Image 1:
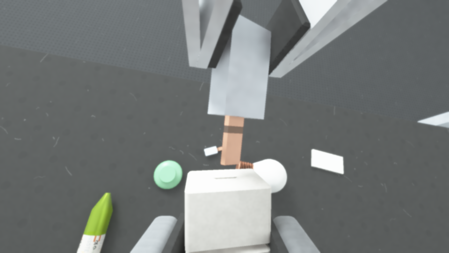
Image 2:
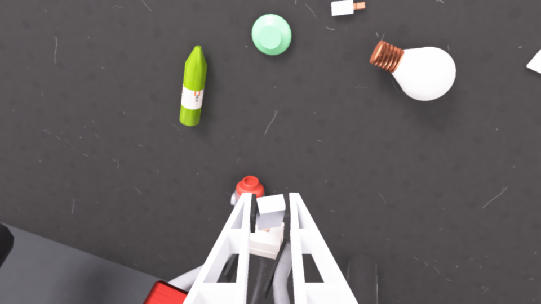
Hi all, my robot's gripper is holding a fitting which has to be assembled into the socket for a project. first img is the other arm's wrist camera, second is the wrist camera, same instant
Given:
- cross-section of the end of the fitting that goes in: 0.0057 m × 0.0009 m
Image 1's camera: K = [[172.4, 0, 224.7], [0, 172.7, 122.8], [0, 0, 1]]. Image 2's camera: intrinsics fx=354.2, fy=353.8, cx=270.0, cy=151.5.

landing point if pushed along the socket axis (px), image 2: (266, 232)
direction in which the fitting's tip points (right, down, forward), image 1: [-0.10, 1.00, 0.02]
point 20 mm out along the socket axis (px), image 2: (263, 215)
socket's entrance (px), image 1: (225, 177)
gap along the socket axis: 3.7 mm
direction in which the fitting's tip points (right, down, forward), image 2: [-0.08, 0.53, 0.84]
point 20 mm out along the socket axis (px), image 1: (225, 98)
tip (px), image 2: (266, 229)
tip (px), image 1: (231, 164)
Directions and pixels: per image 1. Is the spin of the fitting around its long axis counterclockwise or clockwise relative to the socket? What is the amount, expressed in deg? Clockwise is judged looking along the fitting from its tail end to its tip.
25° counterclockwise
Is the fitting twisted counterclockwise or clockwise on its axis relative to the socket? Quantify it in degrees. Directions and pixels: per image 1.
25° counterclockwise
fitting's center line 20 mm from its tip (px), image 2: (269, 215)
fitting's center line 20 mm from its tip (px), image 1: (239, 83)
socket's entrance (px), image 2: (264, 230)
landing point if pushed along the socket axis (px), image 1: (231, 178)
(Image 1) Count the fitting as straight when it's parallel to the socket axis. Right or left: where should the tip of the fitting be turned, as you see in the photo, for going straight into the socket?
right
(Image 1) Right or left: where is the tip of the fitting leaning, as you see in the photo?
left
